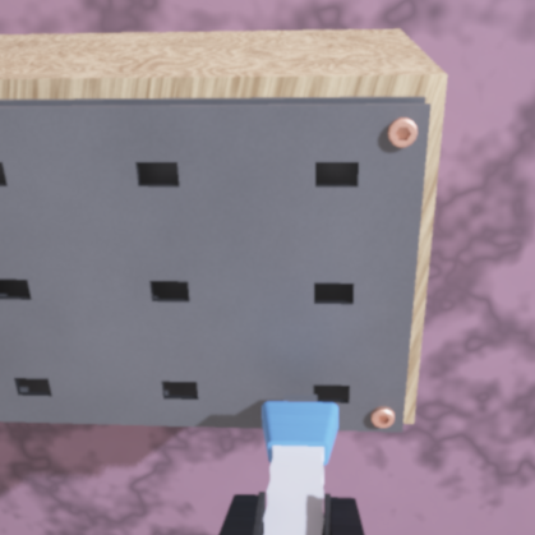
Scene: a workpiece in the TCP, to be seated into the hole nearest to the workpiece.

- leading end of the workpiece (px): (300, 402)
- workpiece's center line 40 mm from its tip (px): (294, 510)
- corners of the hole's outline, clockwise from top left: (313, 384), (350, 385), (349, 403), (313, 402)
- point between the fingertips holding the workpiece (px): (294, 511)
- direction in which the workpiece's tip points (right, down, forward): [0.07, -0.29, 0.95]
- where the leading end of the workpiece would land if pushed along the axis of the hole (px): (301, 389)
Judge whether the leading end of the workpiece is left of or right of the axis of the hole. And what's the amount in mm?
left, 7.7 mm
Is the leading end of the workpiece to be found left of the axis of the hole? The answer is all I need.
yes
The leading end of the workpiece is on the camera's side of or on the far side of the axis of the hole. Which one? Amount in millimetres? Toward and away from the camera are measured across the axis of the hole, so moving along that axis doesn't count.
camera's side, 1.2 mm
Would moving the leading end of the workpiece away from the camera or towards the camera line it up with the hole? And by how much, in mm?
away, 1.2 mm
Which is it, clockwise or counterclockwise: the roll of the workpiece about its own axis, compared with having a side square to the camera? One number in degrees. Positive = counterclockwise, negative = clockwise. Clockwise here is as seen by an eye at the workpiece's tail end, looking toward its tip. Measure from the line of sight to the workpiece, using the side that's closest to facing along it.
3
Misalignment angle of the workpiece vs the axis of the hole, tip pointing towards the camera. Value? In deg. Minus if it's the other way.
-9
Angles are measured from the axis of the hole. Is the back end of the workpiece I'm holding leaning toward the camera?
Yes.
